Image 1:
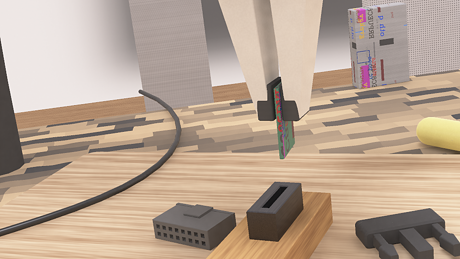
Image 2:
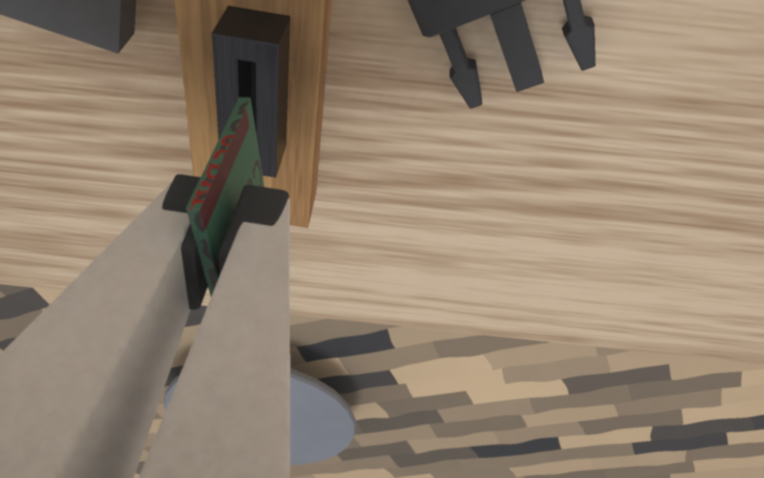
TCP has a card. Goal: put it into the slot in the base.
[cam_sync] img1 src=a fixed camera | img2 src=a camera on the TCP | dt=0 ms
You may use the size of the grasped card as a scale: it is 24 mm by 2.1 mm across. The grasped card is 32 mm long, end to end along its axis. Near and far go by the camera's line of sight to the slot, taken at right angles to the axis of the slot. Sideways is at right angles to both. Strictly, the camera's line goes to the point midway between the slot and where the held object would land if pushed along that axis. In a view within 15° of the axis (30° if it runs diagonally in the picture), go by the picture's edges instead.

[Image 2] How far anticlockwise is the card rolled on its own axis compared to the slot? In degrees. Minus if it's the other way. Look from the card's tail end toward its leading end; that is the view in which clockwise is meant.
8
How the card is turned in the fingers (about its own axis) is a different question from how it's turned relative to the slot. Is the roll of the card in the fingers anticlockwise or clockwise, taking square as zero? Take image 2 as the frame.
anticlockwise
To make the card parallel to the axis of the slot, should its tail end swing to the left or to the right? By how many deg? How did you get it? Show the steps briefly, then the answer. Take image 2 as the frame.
Leading end at (254,151)
30 mm back along its center line: (211,258)
If it were straight, that would be at (212,263)
The difference has a component of 2.1 px to the left
At about 6.43 px/mm, that's 2.1 / 6.43 = 0.3 mm
Its tail end leans asin(0.3 / 30) = 1° that way, so its leading end points to the right
Final answer: 1° right
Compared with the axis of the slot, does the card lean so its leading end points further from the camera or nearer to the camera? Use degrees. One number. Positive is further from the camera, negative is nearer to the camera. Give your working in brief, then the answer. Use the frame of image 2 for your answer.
Leading end at (254,151)
30 mm back along its center line: (211,258)
If it were straight, that would be at (212,263)
The difference has a component of 4.2 px nearer to the camera
At about 4.02 px/mm, that's 4.2 / 4.02 = 1.0 mm
Its tail end leans asin(1.0 / 30) = 2° that way, so its leading end points further from the camera
Final answer: 2
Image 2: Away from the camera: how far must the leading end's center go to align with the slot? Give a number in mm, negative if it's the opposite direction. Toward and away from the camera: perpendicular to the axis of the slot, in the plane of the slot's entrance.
7.3
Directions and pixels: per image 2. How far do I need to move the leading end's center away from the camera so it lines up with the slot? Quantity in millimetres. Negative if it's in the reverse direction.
7.3
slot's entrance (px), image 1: (274,196)
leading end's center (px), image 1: (287,151)
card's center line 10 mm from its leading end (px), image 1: (285,130)
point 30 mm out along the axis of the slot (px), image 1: (268,134)
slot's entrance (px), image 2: (246,113)
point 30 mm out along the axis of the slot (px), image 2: (209,200)
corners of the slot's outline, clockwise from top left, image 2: (236,61), (253,63), (254,159), (240,156)
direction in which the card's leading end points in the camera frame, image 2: [0.07, -0.68, 0.73]
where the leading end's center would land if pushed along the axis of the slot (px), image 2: (274,96)
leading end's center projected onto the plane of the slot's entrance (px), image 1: (291,192)
